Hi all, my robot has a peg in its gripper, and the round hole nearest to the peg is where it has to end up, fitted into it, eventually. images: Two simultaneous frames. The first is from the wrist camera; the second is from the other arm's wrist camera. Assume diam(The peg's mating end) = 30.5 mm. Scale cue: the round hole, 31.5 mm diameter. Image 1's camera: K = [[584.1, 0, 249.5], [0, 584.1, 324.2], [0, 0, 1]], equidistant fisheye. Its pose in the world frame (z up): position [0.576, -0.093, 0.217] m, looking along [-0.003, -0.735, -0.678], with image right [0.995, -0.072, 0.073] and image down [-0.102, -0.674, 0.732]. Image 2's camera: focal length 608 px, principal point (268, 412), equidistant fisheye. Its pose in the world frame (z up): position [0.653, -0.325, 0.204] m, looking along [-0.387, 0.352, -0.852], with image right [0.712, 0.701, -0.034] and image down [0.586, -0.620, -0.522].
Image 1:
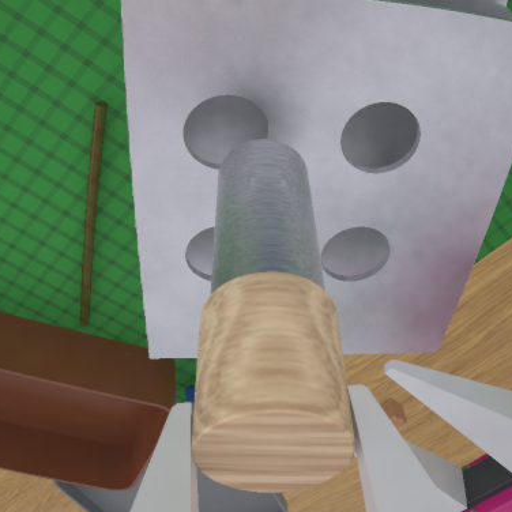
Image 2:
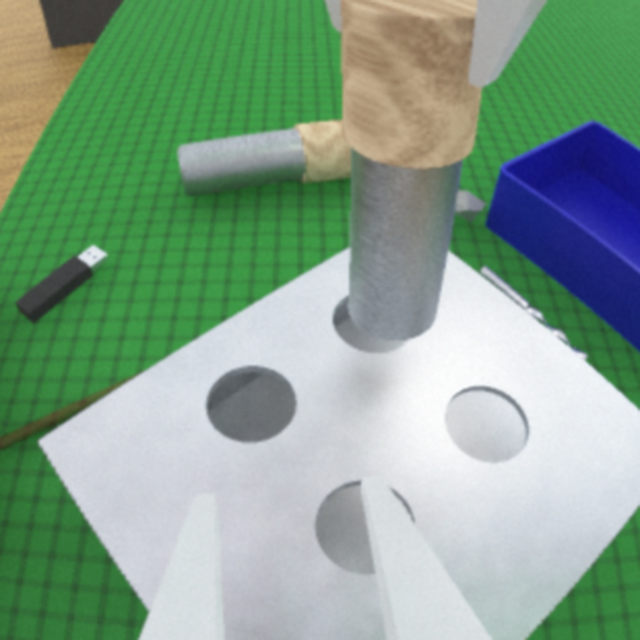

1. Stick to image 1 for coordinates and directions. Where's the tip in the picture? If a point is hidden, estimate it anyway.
(262, 174)
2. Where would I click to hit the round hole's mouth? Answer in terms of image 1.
(226, 133)
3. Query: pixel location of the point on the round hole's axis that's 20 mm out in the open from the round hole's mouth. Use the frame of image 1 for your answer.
(228, 161)
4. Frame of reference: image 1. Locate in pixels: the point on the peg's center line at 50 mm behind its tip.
(266, 271)
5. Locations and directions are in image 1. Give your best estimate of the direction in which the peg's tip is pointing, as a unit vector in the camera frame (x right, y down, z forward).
[-0.01, -0.73, 0.68]
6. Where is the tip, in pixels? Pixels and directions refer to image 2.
(392, 311)
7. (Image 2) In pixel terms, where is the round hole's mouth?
(373, 320)
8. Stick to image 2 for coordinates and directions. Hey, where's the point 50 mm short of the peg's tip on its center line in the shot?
(404, 191)
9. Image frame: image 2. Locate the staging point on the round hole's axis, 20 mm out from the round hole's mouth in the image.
(379, 284)
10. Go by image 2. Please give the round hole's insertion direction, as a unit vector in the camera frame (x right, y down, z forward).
[0.03, 0.52, 0.85]
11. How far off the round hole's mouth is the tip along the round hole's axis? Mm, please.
19.8 mm
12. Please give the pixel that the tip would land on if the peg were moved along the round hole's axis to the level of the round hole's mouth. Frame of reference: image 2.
(385, 346)
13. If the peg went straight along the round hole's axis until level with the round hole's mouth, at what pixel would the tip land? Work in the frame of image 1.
(258, 146)
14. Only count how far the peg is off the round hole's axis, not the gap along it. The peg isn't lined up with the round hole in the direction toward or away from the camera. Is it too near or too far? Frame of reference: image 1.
Too far
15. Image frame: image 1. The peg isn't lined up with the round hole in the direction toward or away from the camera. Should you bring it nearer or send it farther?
Nearer
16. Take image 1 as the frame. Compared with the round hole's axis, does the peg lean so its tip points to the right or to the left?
right
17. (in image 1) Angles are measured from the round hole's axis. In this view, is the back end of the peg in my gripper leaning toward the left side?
Yes
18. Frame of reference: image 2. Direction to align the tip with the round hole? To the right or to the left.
left
